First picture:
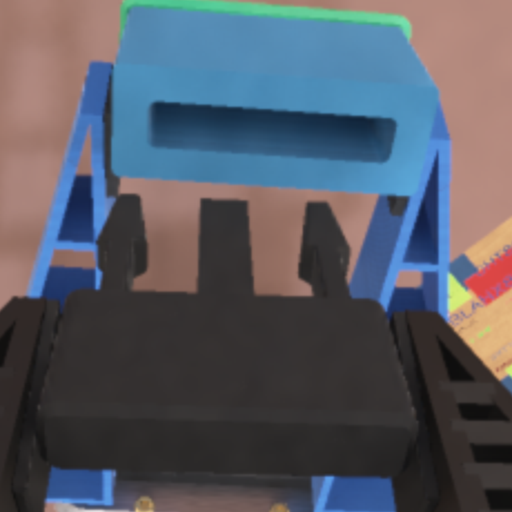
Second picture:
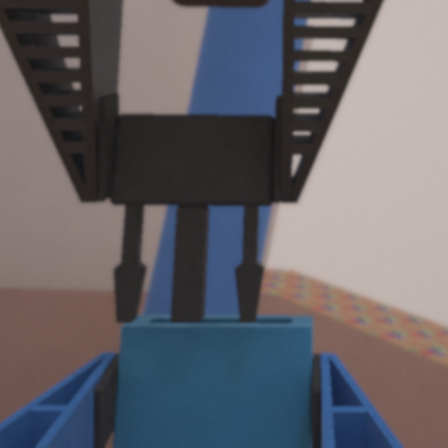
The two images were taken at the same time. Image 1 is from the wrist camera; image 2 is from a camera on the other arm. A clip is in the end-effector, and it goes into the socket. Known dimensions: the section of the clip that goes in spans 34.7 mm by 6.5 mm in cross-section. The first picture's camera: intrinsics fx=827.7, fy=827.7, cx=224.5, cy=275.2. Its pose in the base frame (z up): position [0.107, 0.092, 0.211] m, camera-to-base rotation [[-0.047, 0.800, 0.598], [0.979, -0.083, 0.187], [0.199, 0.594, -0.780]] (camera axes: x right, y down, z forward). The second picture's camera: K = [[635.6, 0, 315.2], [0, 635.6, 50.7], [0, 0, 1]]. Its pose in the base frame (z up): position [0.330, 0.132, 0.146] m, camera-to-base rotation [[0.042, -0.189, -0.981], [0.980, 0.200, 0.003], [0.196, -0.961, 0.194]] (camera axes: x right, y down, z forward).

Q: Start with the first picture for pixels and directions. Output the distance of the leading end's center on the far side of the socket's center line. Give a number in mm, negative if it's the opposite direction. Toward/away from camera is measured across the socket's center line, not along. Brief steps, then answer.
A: The first picture: leading end at [222, 216], socket at [271, 133]
The second picture: leading end at [187, 320], socket at [221, 320]
Let g be the gap along the axis, d the offset away from the first picture's camera, and s the offset to the right in the first picture
s ≈ -8.1 mm
In the first picture it looks 11.0 mm out along the axis: 0.41 g + 0.91 d + 0.07 s = 11.0
In the second picture it looks 0.2 mm out along the axis: 0.99 g - 0.16 d + 0.01 s = 0.2
Solving: g = 2.2 mm, d = 11.7 mm
Final answer: +11.7
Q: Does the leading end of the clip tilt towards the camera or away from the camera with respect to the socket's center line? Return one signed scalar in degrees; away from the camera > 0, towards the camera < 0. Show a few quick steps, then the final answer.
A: Leading end at [222, 216]
30 mm back along its center line: [225, 342]
If it were straight, that would be at [225, 342]
The difference has a component of 0.0 px away from the camera
At about 6.61 px/mm, that's 0.0 / 6.61 = 0.0 mm
Its back end leans asin(0.0 / 30) = 0° that way
Final answer: 0
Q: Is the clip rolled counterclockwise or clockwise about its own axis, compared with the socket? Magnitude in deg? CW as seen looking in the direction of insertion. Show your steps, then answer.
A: Across its leading end, its midline runs from [117, 212] to [327, 220]
Matched to the socket, that would run from [117, 210] to [326, 223]
So it's rolled about 2° counterclockwise
Final answer: 2° counterclockwise
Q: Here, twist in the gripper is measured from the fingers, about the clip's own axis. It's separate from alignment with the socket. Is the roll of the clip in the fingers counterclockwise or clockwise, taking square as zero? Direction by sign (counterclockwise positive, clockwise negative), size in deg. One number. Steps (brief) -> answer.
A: Across its leading end, its midline runs from [117, 212] to [327, 220]
Square in the fingers, that would run from [117, 212] to [327, 220]
So it's rolled about 0°
Final answer: 0
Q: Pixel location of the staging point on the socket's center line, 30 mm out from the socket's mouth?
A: [287, 243]
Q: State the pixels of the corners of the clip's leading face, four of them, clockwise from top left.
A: [116, 193], [329, 201], [324, 239], [117, 231]
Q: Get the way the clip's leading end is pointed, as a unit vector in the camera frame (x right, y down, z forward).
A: [-0.01, -0.56, 0.83]
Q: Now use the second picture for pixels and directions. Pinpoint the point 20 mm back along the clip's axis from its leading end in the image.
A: [192, 230]
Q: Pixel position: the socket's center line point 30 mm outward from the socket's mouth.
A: [226, 197]
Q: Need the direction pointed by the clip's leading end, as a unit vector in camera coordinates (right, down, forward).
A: [-0.01, 0.97, -0.24]
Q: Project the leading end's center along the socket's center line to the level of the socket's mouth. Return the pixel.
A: [187, 330]
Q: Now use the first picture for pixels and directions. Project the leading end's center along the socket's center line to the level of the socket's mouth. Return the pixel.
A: [222, 209]
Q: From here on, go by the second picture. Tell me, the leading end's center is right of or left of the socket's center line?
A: Left
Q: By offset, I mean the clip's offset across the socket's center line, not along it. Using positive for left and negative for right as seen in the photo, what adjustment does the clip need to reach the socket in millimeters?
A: -7.9 mm
